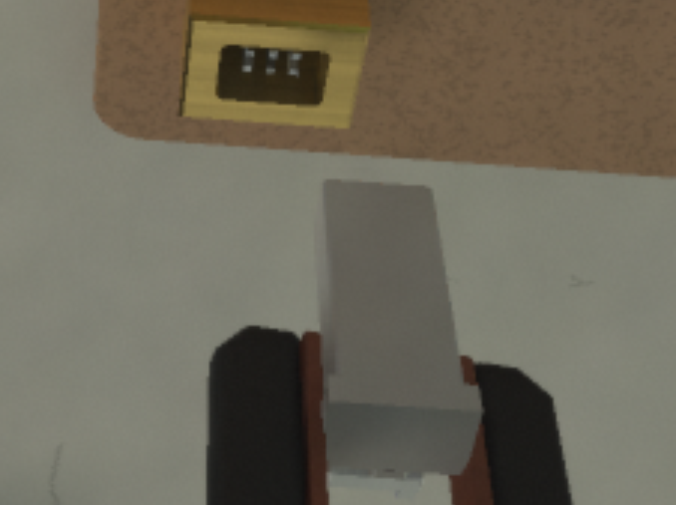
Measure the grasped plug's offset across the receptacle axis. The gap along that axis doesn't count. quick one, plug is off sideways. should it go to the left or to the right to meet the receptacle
to the left

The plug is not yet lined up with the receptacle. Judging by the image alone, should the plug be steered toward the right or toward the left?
Toward the left

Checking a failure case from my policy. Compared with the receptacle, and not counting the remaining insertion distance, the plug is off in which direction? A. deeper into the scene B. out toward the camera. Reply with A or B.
A

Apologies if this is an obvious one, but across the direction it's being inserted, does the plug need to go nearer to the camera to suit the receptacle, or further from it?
nearer

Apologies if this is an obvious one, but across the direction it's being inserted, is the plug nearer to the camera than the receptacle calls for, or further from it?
further

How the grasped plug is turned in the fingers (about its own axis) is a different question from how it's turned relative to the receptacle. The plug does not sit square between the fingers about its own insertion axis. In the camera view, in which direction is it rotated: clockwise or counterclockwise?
Counterclockwise

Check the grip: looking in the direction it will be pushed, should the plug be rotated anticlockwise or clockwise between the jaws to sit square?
It should be rotated clockwise between the jaws.

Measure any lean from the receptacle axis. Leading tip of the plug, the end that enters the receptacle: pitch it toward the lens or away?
Toward the lens

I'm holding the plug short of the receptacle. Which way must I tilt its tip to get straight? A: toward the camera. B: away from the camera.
A

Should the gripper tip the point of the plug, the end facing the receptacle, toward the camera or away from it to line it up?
Toward the camera
